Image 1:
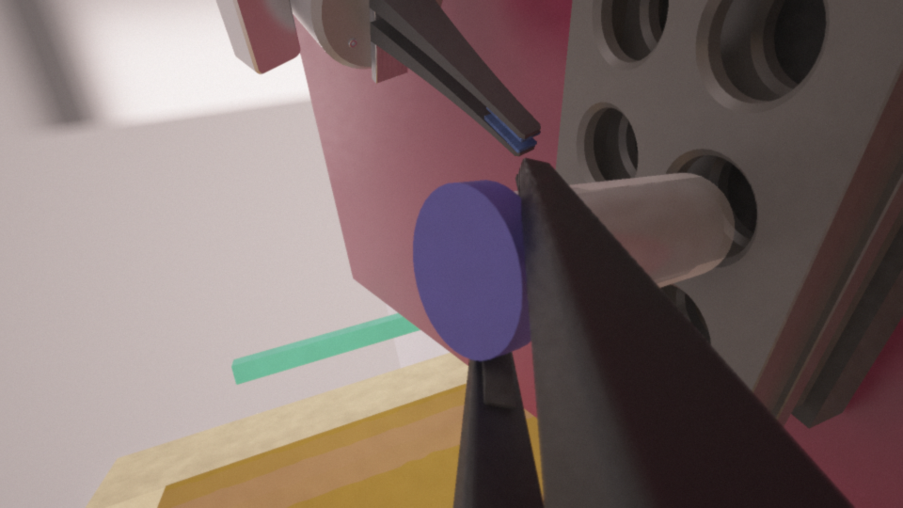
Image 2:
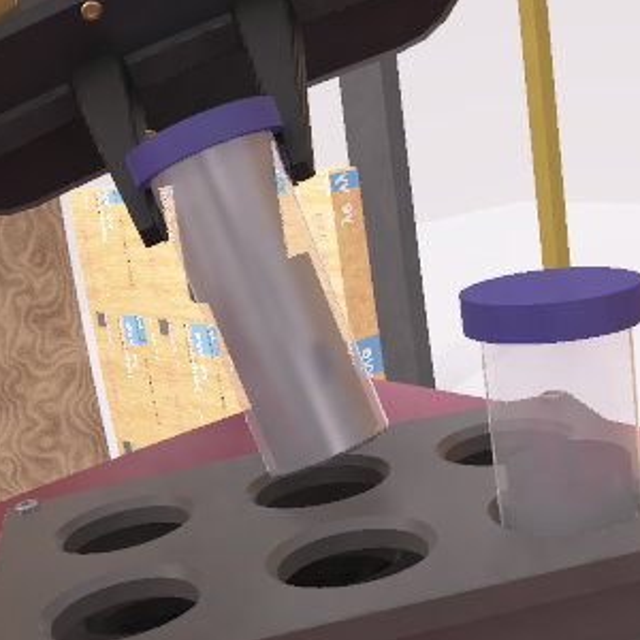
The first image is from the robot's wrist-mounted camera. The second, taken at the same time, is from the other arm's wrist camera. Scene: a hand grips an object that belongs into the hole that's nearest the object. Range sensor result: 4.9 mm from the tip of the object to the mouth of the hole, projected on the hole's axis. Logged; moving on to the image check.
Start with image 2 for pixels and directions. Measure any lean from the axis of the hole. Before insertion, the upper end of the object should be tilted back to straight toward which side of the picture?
Right

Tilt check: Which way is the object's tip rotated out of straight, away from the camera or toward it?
The tip is rotated 11° toward the camera.

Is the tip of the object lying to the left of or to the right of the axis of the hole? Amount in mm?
right, 3.5 mm

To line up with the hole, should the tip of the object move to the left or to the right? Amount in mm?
left, 3.5 mm
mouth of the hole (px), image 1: (703, 209)
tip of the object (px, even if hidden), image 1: (683, 224)
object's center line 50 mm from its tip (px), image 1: (539, 255)
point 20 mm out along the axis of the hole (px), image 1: (637, 227)
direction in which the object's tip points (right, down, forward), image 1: [0.81, -0.15, 0.56]
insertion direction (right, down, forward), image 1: [0.92, -0.23, 0.30]
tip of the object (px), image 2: (331, 453)
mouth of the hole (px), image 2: (317, 479)
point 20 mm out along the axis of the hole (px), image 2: (301, 383)
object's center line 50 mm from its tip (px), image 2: (234, 218)
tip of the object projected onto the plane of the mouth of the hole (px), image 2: (335, 477)
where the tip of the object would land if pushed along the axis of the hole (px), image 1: (698, 220)

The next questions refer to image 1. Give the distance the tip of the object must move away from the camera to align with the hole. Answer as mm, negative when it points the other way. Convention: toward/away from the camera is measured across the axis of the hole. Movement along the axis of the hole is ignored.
-2.6
